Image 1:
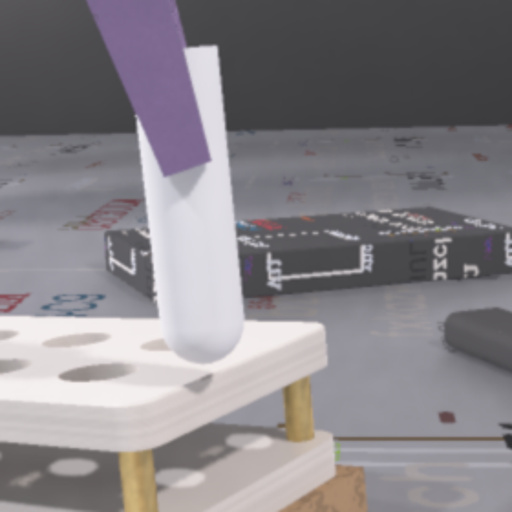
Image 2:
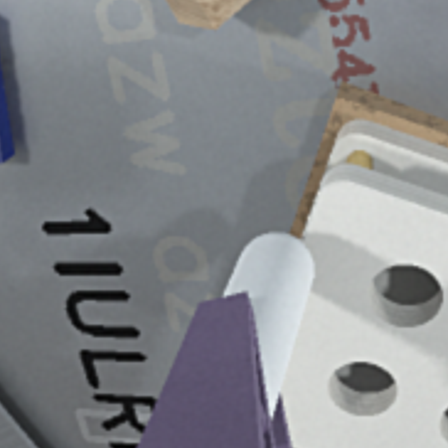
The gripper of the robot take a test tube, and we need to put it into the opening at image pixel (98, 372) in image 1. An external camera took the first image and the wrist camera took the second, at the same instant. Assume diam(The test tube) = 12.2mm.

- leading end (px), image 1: (206, 362)
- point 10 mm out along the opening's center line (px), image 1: (91, 310)
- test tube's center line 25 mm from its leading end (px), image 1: (188, 191)
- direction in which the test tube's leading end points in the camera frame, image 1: [0.10, 0.97, 0.23]
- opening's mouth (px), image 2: (405, 296)
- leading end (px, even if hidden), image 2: (282, 251)
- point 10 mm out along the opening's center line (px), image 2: (401, 329)
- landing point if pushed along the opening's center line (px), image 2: (285, 243)
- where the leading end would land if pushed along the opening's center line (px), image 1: (208, 381)

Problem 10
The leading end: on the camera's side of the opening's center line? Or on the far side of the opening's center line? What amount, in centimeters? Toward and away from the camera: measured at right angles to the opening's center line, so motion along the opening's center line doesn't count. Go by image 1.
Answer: camera's side, 1.52 cm

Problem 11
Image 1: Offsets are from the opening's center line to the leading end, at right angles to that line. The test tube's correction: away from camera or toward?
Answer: Away from the camera.

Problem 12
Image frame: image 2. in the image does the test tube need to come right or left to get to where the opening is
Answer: right
